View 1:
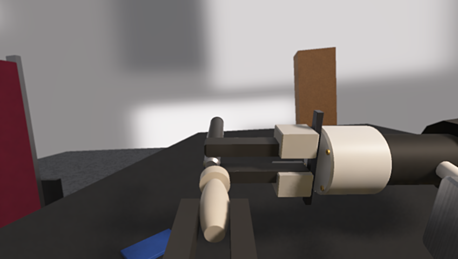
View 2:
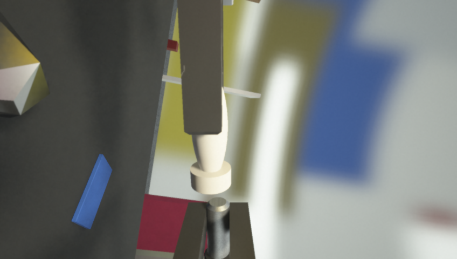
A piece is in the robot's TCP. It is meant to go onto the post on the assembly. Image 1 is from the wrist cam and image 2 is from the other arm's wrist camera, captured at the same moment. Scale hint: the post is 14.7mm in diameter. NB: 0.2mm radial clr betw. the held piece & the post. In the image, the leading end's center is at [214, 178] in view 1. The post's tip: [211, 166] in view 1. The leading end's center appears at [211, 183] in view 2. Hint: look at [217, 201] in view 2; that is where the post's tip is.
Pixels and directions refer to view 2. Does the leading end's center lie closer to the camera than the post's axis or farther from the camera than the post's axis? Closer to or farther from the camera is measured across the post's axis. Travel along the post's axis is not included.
closer
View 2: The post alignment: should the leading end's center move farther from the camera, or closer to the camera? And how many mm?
farther, 3 mm
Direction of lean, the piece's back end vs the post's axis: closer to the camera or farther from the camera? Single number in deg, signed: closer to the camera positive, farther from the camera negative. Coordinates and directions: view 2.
2.6
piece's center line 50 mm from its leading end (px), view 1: [214, 220]
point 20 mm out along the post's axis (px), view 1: [209, 177]
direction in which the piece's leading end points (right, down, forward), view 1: [-0.06, -0.31, 0.95]
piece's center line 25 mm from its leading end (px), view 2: [209, 143]
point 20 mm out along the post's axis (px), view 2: [217, 172]
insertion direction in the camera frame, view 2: [0.00, 0.96, 0.26]
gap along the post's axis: 15 mm
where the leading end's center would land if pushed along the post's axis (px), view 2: [211, 205]
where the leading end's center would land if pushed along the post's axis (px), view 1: [215, 170]
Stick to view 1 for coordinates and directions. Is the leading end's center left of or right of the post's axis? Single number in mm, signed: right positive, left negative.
4
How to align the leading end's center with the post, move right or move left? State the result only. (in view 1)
left
